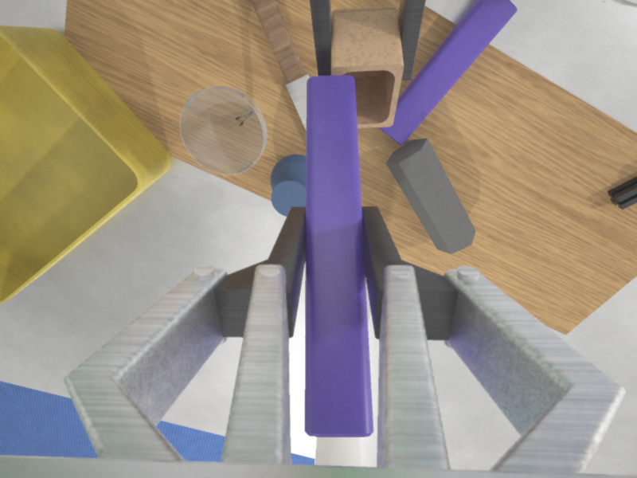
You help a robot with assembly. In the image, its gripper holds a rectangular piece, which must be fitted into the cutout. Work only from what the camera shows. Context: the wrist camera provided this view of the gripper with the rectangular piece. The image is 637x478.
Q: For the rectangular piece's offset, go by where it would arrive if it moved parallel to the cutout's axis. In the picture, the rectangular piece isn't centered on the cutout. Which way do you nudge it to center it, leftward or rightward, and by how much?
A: Rightward, 14.4 mm
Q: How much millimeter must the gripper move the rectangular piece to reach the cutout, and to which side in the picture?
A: 14.4 mm to the right
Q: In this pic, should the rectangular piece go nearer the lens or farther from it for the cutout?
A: Farther
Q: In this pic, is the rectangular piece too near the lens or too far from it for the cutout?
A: Too near
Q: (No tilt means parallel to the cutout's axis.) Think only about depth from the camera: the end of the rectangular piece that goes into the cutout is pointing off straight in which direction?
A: Toward the camera
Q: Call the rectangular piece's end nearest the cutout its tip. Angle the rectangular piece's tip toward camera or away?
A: away
